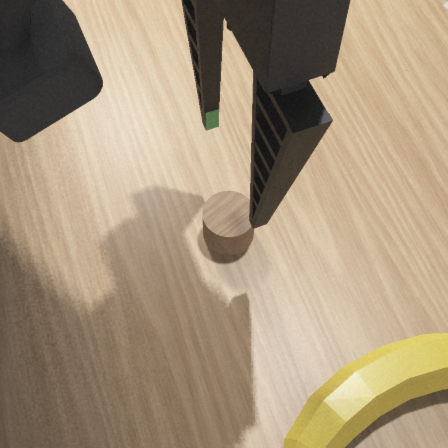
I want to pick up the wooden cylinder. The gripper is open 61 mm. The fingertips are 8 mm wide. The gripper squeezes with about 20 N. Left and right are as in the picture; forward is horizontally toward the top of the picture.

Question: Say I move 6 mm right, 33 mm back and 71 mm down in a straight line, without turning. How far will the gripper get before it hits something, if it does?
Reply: About 44 mm
